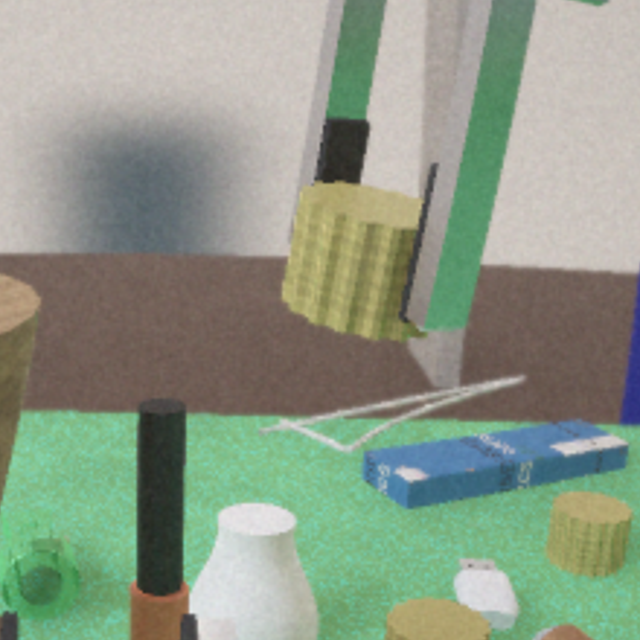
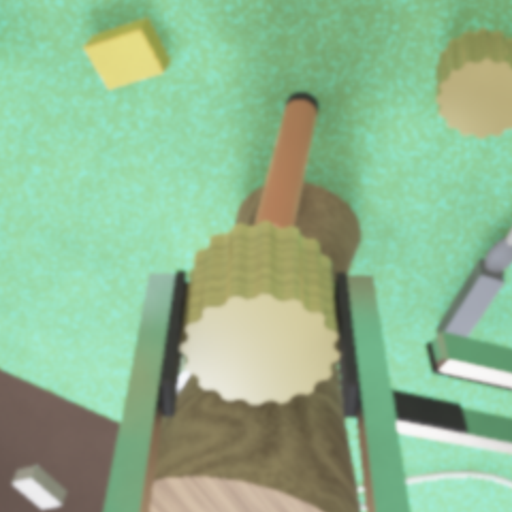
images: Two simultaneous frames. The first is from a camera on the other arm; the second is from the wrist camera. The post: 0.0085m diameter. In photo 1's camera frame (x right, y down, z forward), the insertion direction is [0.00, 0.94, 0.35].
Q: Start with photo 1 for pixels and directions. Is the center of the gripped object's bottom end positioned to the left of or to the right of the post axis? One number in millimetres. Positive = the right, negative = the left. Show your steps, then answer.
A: Leading end at (359, 309), post at (162, 406)
Gap along the axis ≈ 15.1 mm
Pushed straight on, it lands at (354, 389)
Its miss has a component of 191.8 px to the right
Scale that way ≈ 5.6 px/mm
Offset = 191.8 / 5.6 = 34.3 mm
Answer: 34.3
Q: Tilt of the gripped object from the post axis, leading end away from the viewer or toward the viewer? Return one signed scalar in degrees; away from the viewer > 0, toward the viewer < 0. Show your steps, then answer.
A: If it were straight, the gripped object would be seen about 77° from end-on
It's seen about 72° from end-on
Its back end leans 77 - 72 = 5° toward the viewer, so its leading end points away from the viewer
Answer: 5
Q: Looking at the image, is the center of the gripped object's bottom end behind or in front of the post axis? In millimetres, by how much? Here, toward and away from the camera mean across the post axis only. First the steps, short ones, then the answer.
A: Photo 1: leading end at (359, 309), post at (162, 406)
Photo 2: leading end at (261, 277), post at (248, 335)
Let g be the gap along the axis, d the offset away from photo 1's camera, and s the offset to the right in photo 1
s ≈ 34.3 mm
In photo 1 it looks 17.9 mm out along the axis: 0.95 g + 0.31 d - 0.03 s = 17.9
In photo 2 it looks -0.2 mm across the axis (right is positive): -0.92 d + 0.39 s = -0.2
Solving: g = 15.1 mm, d = 14.8 mm
Answer: 14.8 mm behind
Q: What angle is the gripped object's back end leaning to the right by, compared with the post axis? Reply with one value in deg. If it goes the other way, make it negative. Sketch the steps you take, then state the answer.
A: Leading end at (359, 309)
10 mm back along its center line: (370, 257)
If it were straight, that would be at (362, 255)
The difference has a component of 7.4 px to the right
At about 5.57 px/mm, that's 7.4 / 5.57 = 1.3 mm
Its back end leans asin(1.3 / 10) = 7° that way, so its leading end points to the left
Answer: 7
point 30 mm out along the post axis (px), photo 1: (164, 234)
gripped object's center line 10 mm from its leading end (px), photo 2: (260, 313)
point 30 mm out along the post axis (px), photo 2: (223, 443)
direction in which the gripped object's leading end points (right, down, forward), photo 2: [0.00, -0.55, 0.83]
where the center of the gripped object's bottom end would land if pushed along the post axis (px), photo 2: (273, 227)
